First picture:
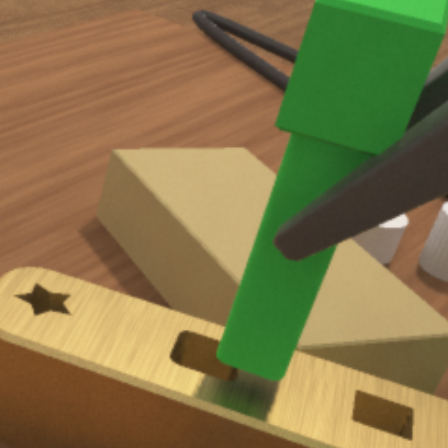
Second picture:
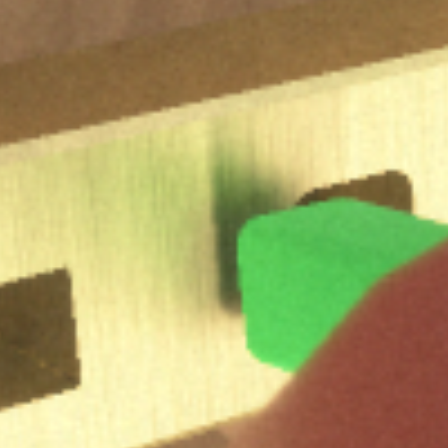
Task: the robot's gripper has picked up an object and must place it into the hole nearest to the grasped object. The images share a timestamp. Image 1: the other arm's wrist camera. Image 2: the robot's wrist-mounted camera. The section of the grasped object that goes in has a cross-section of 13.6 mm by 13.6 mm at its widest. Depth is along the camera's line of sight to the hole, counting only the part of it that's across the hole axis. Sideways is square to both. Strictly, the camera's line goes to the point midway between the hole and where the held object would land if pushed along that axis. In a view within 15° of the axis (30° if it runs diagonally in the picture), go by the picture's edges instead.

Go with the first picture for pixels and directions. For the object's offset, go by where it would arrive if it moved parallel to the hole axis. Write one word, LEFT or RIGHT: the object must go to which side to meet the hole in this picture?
LEFT

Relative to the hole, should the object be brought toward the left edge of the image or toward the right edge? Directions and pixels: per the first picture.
It should be brought toward the left edge.

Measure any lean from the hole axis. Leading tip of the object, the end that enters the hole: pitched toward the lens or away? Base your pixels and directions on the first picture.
Away
